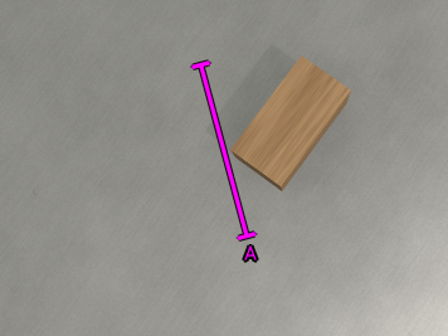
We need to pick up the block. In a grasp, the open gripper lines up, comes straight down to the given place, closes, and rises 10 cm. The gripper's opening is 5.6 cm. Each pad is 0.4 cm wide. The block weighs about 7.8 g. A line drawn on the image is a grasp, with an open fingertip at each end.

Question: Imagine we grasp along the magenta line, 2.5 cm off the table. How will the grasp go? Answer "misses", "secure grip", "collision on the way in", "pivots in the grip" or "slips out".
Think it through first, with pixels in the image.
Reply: Open fingertips: (200, 64) and (246, 236)
Way in: clear.
Between the pads: nothing. They close 1.0 cm short of it.
Answer: misses
